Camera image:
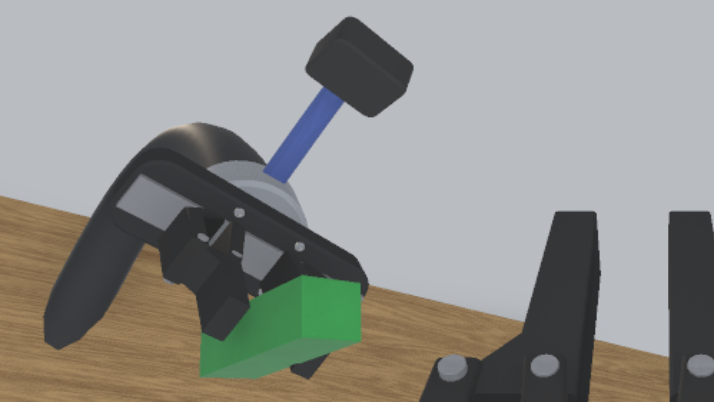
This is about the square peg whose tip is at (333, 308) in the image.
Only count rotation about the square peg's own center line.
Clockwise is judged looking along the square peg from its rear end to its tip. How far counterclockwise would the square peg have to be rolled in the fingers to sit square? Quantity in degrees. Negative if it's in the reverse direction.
22
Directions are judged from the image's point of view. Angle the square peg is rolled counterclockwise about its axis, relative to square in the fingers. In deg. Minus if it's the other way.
22
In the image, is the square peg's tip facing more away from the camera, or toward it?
toward
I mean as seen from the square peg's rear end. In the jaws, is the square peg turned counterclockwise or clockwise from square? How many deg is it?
clockwise, 22°
